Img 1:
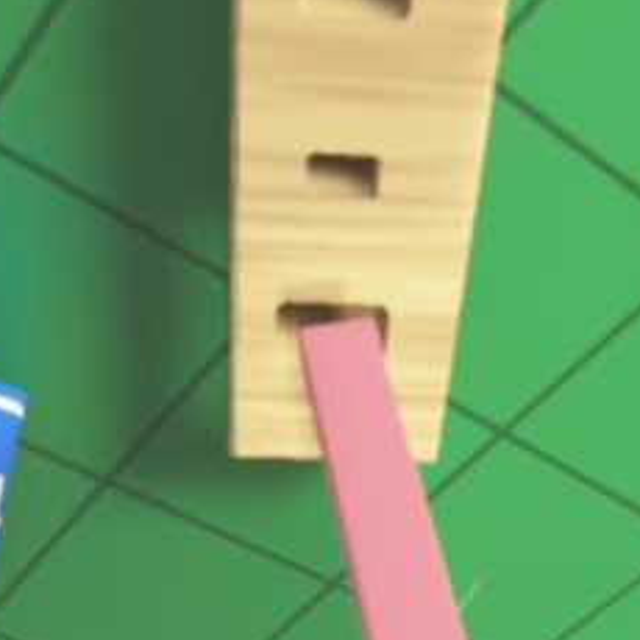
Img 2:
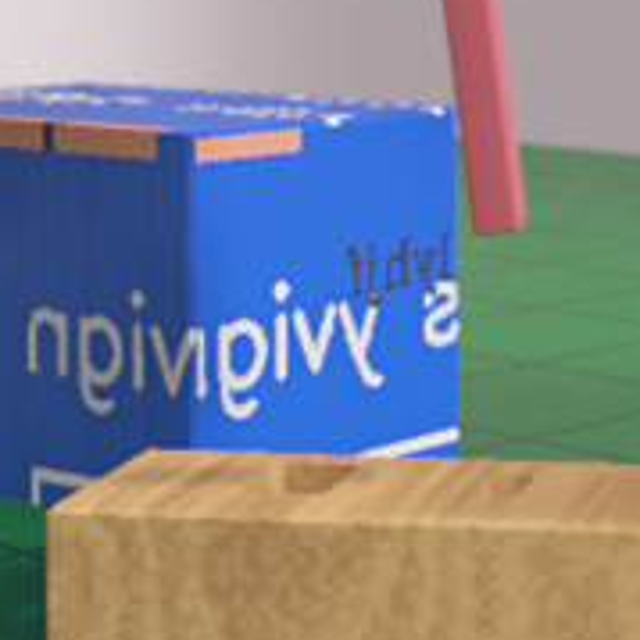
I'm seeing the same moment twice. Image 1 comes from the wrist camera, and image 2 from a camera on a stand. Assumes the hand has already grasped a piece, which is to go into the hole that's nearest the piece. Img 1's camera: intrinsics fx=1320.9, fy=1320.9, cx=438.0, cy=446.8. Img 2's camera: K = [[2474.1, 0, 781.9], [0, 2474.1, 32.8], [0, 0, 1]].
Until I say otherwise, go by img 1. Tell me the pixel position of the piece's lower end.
(336, 339)

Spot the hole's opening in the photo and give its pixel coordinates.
(342, 176)

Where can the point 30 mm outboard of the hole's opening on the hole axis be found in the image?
(351, 337)

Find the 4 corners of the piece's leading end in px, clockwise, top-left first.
(300, 328), (369, 318), (370, 349), (303, 359)

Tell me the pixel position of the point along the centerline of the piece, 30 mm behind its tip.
(397, 577)

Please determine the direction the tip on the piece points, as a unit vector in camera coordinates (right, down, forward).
[-0.23, -0.75, 0.62]

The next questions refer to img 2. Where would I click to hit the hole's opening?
(501, 484)

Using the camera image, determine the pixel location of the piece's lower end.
(500, 226)

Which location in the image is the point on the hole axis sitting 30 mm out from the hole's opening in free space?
(500, 226)

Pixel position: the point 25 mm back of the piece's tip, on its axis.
(472, 14)

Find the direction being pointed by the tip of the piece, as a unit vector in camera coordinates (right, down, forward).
[0.10, 0.97, 0.20]

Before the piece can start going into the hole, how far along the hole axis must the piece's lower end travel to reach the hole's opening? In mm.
30 mm

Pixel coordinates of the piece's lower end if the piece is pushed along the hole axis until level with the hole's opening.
(500, 481)

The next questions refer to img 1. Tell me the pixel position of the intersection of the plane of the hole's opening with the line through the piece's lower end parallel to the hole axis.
(329, 178)

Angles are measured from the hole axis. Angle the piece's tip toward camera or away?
away

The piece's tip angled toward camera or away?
toward
